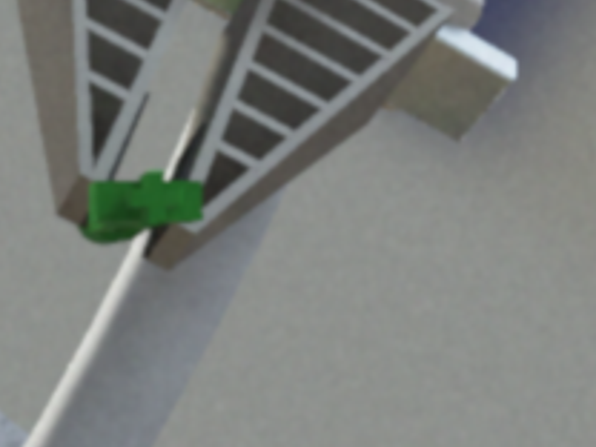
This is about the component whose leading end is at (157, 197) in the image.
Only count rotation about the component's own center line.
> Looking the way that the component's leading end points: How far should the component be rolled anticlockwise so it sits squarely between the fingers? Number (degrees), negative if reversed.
28
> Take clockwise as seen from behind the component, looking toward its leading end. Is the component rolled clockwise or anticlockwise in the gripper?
clockwise
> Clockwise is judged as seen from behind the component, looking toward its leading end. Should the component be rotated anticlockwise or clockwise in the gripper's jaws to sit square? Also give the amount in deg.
anticlockwise, 28°
